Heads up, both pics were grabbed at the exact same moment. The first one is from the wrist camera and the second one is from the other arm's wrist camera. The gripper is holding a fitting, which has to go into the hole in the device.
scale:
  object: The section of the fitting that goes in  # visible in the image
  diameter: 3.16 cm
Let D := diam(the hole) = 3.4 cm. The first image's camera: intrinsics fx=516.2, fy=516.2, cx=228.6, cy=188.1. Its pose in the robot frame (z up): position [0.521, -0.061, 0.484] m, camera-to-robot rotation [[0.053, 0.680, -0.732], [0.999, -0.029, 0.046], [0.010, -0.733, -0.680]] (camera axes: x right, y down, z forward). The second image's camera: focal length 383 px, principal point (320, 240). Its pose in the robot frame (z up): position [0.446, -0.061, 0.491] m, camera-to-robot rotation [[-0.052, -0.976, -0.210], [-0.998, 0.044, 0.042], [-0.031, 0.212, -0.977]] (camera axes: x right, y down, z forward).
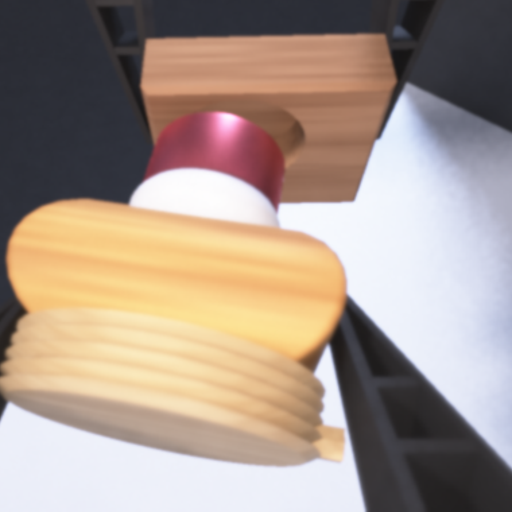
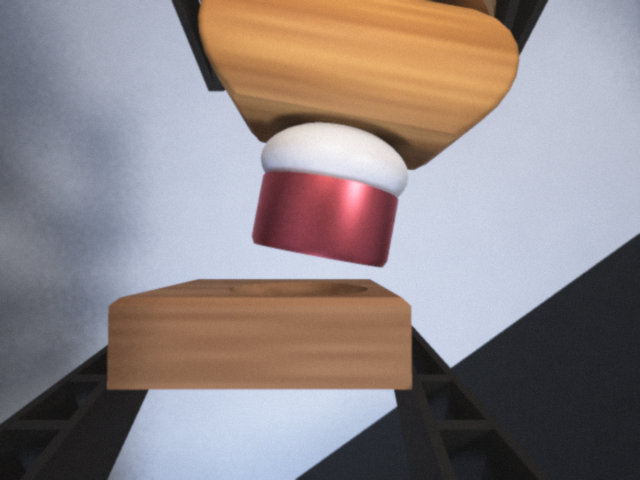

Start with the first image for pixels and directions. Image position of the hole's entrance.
(240, 144)
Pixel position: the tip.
(221, 154)
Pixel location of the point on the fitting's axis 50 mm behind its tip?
(172, 359)
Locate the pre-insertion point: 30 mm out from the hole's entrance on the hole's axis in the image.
(242, 246)
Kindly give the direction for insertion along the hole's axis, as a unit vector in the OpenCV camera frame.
[-0.01, -0.84, 0.55]
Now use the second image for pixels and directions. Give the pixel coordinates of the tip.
(318, 255)
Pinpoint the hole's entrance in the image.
(299, 288)
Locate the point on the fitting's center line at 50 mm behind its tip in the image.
(357, 45)
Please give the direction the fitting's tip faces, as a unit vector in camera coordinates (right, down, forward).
[-0.18, 0.98, -0.02]
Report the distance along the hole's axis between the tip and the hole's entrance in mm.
8.2 mm
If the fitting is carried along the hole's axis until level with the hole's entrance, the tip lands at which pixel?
(318, 290)
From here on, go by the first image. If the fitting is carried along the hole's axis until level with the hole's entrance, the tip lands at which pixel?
(221, 128)
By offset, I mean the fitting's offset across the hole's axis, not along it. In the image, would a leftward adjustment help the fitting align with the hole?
No
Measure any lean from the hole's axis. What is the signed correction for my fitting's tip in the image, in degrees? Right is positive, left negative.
-10.6°
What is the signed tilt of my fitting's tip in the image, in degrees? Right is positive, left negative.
10.6°
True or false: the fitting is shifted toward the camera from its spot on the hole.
True
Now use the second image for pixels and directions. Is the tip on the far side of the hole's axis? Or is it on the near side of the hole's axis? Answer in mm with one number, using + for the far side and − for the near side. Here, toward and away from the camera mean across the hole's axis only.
-6.7
